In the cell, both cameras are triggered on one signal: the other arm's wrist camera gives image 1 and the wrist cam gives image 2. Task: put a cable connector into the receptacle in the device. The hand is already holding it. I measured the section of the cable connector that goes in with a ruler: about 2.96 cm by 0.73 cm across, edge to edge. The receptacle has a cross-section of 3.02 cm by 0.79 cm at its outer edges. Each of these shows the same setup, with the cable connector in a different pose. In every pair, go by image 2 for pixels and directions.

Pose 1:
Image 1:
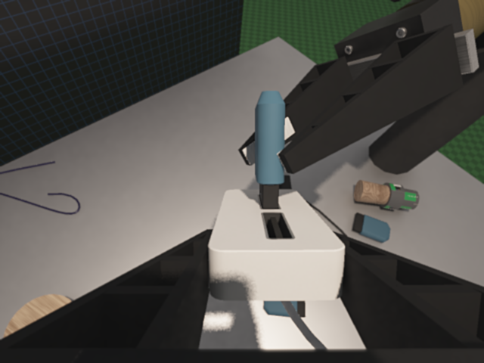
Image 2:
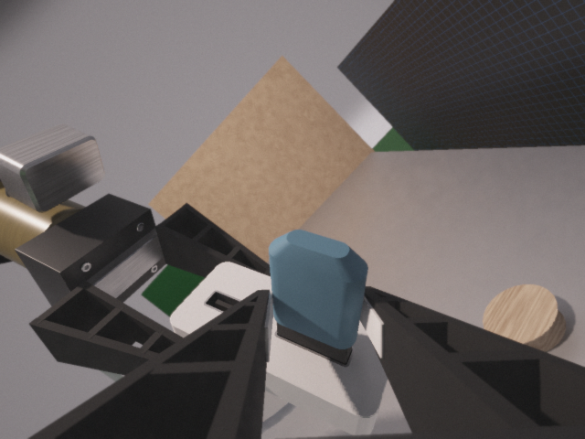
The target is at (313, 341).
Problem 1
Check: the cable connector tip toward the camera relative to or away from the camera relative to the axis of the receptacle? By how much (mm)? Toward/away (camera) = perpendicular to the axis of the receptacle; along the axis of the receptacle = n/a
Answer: 0 mm
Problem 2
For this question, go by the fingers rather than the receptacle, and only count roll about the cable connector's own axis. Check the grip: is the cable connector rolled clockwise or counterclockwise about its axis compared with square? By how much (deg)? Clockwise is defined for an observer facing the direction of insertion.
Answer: 29° clockwise
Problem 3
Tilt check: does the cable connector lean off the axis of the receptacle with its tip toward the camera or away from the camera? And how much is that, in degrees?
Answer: 0°
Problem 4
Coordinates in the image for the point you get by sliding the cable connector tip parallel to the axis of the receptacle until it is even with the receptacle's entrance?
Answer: (313, 341)

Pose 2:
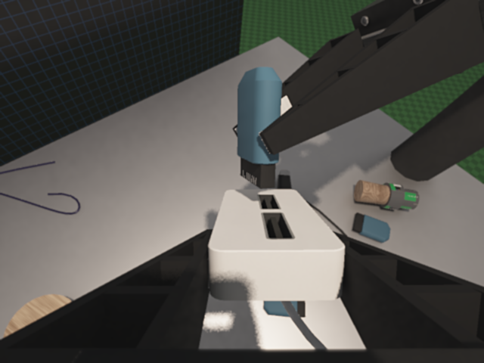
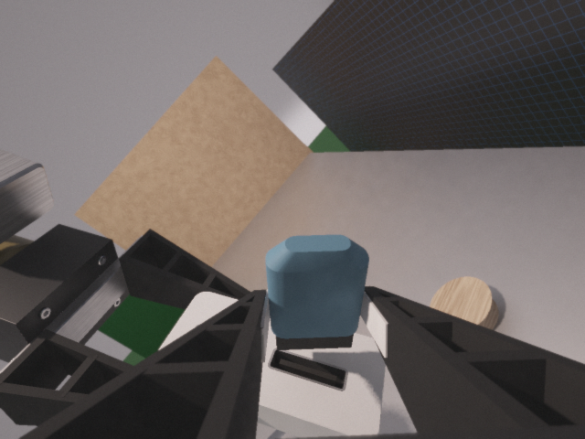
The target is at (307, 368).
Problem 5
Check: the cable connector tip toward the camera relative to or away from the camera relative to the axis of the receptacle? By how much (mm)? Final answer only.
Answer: 6 mm away
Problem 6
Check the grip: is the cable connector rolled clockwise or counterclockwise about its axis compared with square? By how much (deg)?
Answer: 0°
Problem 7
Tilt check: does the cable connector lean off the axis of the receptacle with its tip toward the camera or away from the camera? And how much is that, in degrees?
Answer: 1° away
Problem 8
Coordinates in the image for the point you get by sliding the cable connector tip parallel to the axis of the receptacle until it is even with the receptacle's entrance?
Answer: (311, 355)

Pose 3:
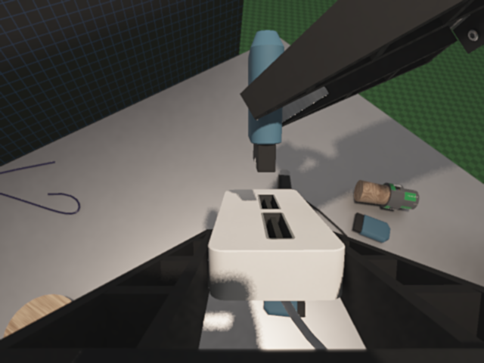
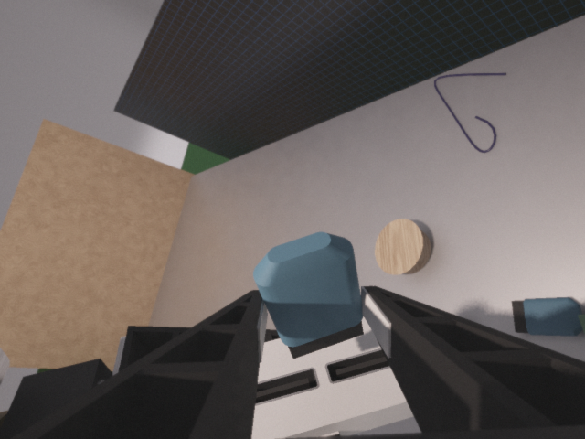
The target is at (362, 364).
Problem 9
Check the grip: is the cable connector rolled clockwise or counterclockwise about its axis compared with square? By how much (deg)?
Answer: 12° counterclockwise
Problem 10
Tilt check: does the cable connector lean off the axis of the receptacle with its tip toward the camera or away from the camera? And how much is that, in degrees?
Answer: 1° away
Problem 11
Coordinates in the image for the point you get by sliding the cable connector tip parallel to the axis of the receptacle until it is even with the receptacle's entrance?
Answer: (329, 365)

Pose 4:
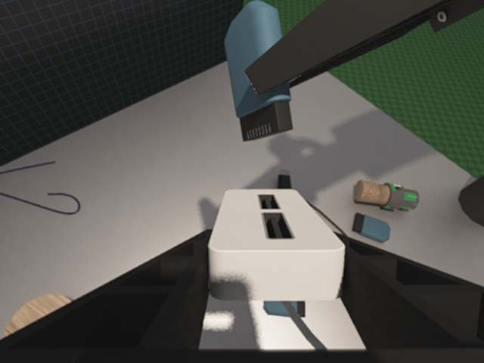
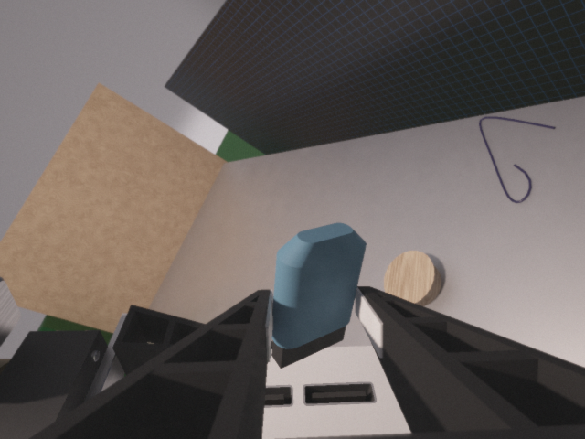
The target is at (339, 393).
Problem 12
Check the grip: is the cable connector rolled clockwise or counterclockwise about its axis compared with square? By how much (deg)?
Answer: 30° counterclockwise
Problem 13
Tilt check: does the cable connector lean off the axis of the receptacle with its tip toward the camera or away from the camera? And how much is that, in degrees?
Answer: 10° toward
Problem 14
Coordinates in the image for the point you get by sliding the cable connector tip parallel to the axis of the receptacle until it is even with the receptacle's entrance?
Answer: (307, 389)
